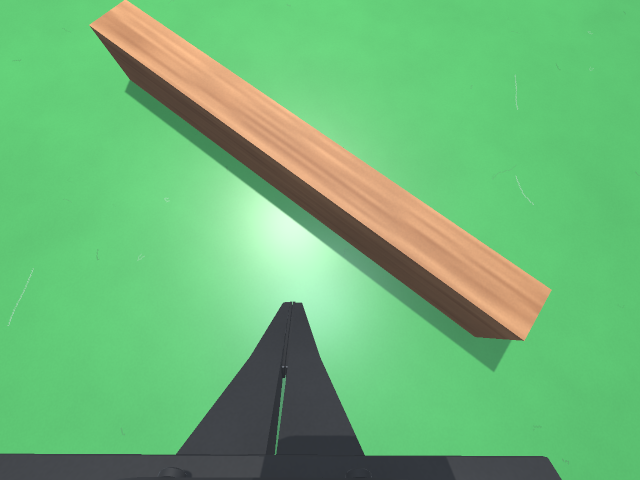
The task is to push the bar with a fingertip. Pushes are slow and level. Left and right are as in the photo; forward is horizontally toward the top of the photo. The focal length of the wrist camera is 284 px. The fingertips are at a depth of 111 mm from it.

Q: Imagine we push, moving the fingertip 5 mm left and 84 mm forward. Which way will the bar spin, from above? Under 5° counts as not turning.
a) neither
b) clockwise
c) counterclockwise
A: a

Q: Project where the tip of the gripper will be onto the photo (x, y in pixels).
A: [287, 125]

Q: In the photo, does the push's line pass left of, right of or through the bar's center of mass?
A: Through it
